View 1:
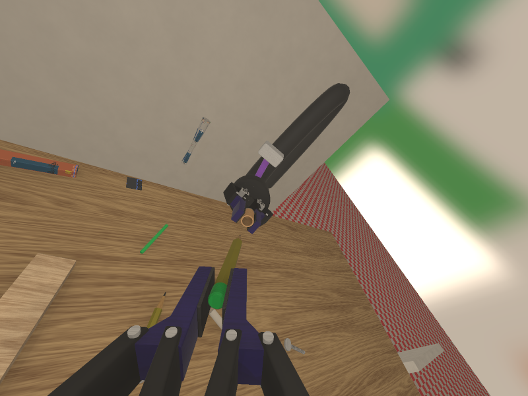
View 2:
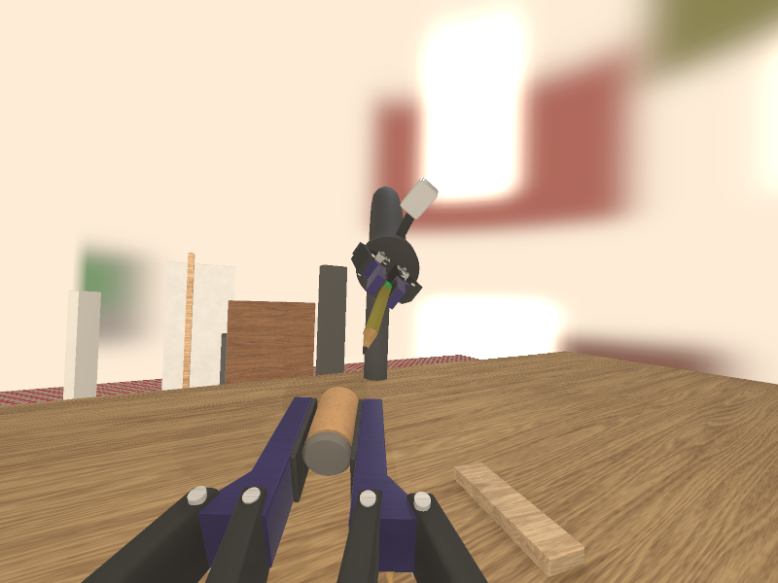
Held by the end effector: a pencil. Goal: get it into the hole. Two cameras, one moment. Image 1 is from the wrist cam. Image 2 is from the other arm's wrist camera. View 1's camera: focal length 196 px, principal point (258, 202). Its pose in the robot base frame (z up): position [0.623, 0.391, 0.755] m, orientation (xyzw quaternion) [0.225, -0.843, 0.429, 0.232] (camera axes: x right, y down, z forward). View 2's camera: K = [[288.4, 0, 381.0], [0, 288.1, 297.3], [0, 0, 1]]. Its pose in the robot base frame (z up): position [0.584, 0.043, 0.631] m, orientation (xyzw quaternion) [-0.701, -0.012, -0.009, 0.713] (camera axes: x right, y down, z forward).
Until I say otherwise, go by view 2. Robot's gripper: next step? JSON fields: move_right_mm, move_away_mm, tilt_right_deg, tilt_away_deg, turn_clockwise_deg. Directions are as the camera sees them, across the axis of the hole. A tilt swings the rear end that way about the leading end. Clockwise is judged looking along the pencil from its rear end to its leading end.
{"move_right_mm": -7.1, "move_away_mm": 1.7, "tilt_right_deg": -6, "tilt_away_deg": 9, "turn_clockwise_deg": 0}
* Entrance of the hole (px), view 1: (247, 221)
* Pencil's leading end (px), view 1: (240, 235)
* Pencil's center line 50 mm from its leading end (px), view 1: (234, 252)
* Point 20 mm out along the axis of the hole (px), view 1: (246, 227)
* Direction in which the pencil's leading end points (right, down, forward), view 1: [0.02, -0.15, 0.99]
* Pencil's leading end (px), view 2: (363, 353)
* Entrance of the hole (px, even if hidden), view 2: (339, 404)
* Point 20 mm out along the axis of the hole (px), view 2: (345, 380)
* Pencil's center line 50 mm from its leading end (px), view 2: (375, 317)
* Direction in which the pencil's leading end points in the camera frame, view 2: [-0.14, 0.39, -0.91]
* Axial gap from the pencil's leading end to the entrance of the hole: 50 mm
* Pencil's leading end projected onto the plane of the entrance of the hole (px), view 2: (355, 403)
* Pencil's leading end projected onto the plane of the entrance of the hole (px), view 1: (243, 218)
